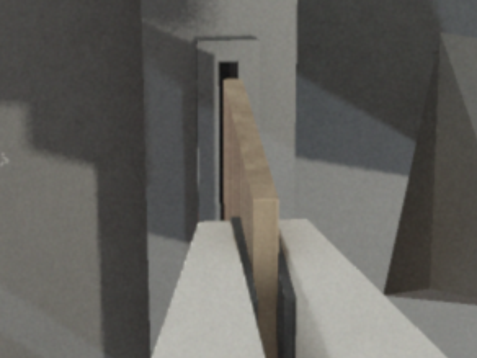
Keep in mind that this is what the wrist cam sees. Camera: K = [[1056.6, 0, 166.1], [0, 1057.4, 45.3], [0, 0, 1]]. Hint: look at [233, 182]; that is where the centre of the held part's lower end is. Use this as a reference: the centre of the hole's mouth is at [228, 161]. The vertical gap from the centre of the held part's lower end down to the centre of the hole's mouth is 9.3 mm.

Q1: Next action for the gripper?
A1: It's lined up and straight, so push it straight in.
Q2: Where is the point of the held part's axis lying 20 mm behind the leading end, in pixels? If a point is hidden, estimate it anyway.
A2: [243, 233]
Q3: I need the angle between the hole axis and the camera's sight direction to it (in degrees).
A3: 22
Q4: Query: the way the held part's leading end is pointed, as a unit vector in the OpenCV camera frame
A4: [-0.02, -0.27, 0.96]
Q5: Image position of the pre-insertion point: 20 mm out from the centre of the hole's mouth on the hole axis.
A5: [238, 207]
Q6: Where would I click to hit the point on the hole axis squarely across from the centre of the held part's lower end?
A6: [233, 181]
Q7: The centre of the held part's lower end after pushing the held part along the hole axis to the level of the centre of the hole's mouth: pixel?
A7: [228, 162]
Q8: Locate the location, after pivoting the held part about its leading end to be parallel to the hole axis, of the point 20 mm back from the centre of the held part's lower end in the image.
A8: [243, 233]
